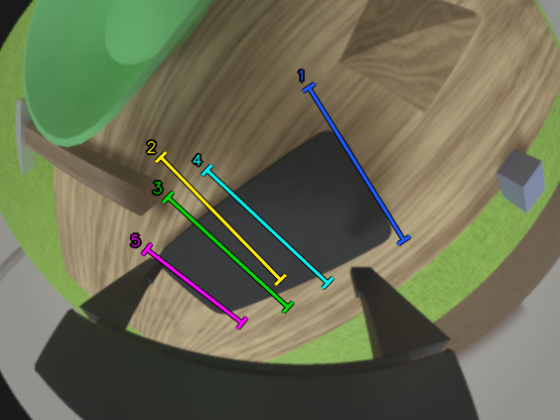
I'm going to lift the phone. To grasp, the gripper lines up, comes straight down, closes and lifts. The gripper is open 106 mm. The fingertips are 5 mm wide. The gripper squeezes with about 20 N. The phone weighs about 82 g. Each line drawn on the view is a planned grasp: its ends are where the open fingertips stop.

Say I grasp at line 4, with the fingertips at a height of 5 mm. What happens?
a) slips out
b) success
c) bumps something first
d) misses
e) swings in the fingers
b
